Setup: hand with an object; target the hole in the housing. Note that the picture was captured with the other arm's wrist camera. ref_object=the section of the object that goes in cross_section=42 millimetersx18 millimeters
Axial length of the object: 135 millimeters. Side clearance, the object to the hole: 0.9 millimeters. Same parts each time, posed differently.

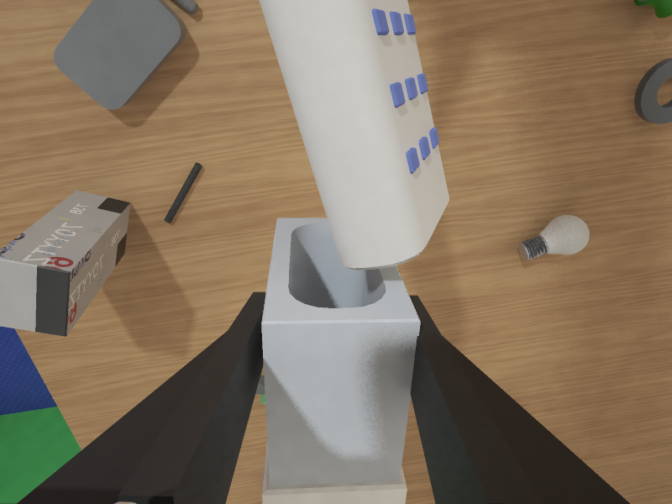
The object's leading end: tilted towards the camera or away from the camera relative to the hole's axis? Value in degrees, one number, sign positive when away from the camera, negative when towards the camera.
-4
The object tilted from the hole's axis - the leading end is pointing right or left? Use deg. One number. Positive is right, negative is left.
19
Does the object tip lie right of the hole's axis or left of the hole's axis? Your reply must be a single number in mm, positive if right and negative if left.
15.3

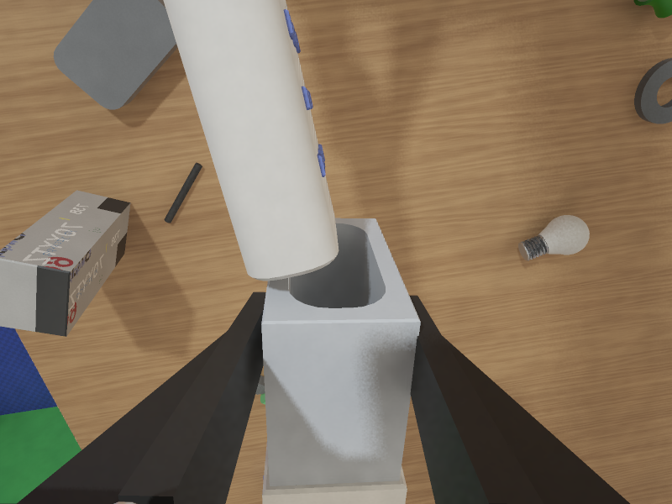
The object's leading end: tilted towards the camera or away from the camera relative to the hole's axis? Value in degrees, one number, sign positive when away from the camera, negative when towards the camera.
-7
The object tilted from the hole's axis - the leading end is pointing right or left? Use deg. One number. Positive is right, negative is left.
14
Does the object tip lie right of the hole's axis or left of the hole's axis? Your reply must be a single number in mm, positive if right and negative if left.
-8.0
